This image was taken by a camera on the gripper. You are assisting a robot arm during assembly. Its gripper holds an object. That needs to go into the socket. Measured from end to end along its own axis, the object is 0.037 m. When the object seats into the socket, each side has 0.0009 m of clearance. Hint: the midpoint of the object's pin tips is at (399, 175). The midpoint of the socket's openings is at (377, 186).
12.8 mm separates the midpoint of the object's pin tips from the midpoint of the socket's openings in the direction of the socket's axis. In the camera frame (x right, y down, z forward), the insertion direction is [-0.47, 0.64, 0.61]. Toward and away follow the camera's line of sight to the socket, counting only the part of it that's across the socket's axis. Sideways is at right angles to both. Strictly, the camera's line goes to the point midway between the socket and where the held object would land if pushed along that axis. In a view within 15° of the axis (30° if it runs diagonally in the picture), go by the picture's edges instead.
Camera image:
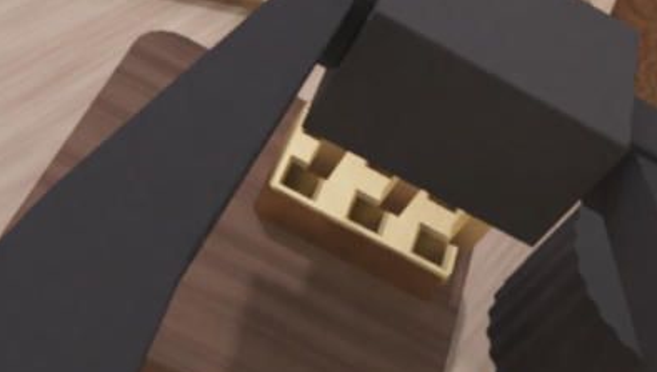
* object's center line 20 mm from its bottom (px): (461, 96)
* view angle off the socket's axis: 44°
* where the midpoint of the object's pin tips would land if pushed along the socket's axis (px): (364, 220)
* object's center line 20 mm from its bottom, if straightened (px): (461, 96)
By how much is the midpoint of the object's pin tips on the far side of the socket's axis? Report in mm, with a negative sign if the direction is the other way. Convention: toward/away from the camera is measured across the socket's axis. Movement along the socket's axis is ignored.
-7.6
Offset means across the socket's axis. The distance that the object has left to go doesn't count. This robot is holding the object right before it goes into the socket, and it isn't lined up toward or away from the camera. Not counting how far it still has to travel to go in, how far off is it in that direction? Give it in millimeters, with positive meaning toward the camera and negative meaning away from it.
+7.6 mm
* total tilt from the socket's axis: 0°
